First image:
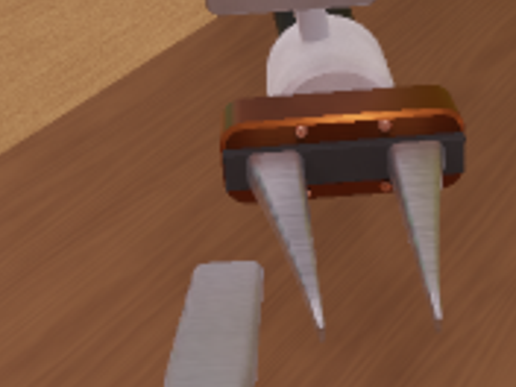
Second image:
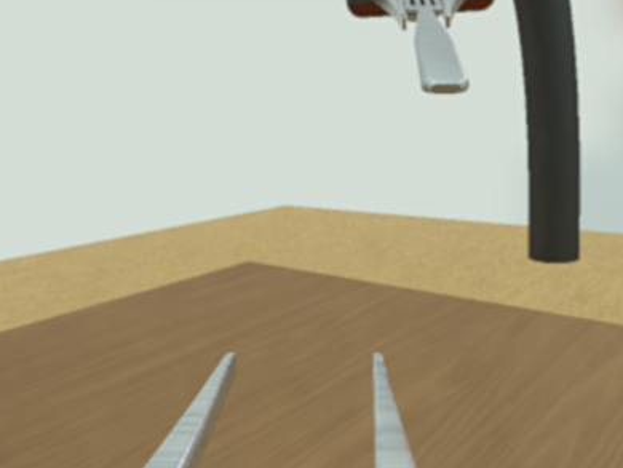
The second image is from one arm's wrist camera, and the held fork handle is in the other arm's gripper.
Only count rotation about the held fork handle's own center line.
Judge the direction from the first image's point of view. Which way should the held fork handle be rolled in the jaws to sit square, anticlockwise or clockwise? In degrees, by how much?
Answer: Clockwise, 3°
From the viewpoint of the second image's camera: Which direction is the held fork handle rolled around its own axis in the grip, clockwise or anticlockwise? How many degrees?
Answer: Clockwise, 3°
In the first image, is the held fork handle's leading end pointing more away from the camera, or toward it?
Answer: Away
